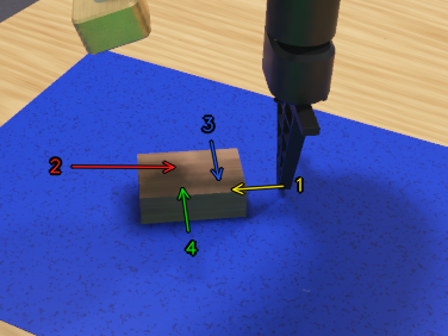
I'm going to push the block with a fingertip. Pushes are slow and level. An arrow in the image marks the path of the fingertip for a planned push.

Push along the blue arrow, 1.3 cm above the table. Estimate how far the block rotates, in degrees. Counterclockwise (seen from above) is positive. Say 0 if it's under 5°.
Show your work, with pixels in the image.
The push goes from [211, 141] to [218, 178].
In the image, it goes mostly down.
The center of mass is at [190, 185].
The push's line passes right of the center of mass.
Pushing down, right of the center of mass, turns it clockwise.
Answer: -28
